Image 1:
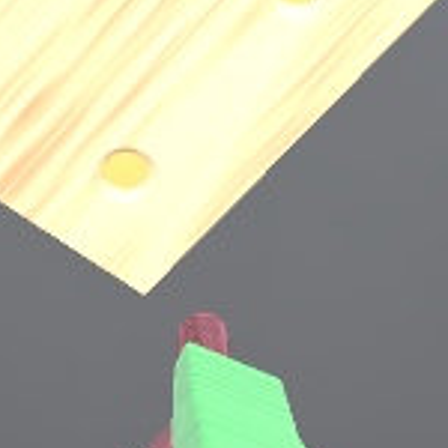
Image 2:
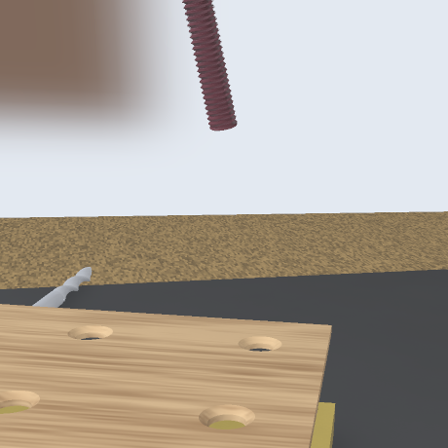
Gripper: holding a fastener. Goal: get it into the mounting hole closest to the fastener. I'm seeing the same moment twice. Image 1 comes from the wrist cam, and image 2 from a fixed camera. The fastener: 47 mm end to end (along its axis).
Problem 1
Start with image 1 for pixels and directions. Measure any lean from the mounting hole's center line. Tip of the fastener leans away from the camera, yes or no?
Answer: Yes
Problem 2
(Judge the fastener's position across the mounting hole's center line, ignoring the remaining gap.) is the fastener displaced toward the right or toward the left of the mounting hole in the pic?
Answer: toward the right
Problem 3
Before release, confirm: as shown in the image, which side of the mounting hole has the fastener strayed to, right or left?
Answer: Right
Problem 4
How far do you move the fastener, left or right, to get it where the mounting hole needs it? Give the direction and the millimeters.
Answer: 11.3 mm left
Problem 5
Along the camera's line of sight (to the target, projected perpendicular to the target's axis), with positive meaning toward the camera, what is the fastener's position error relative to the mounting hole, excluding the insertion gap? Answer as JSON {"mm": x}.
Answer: {"mm": 5.1}
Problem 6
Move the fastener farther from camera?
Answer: Yes
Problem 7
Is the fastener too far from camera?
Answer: No
